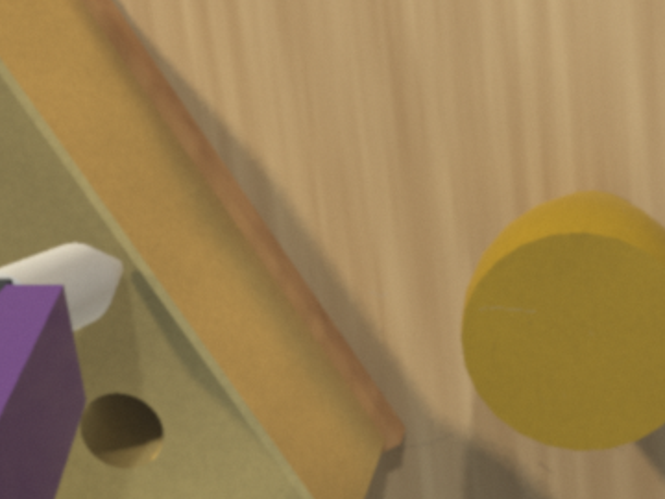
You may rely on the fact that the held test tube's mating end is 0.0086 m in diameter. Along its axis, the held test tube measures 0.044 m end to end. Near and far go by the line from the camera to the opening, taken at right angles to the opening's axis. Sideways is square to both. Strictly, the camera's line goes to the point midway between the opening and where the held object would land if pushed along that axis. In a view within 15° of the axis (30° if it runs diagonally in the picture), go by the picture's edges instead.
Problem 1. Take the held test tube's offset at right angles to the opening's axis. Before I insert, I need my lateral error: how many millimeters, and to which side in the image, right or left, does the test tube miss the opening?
12.4 mm, left

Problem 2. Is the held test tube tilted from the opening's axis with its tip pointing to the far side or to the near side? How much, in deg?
8 deg to the far side

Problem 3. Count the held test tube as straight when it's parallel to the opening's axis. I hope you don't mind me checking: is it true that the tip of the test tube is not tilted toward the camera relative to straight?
Yes

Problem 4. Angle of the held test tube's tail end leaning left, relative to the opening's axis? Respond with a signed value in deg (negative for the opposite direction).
12

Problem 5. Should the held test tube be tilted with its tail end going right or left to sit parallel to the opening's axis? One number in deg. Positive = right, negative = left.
12

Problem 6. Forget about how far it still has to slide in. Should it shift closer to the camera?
No

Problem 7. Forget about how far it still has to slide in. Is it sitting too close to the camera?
Yes

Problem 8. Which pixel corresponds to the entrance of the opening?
[122, 431]

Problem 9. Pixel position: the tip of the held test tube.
[113, 268]

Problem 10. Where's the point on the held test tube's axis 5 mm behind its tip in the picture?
[89, 278]

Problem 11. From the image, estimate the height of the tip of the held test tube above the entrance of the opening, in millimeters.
2.0

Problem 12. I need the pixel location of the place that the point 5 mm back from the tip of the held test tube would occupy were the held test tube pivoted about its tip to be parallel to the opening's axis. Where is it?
[93, 289]

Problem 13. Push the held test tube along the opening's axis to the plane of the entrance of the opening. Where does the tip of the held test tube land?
[121, 259]

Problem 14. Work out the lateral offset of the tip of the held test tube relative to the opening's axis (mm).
21.9
